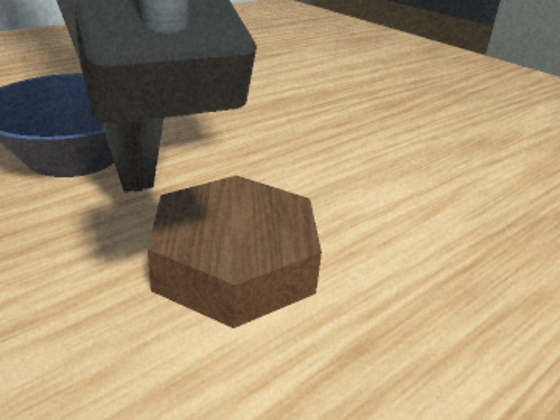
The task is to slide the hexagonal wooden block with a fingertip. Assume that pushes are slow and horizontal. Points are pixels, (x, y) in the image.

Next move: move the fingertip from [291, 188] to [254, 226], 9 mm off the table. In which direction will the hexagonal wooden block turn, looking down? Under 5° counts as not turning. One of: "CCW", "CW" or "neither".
neither
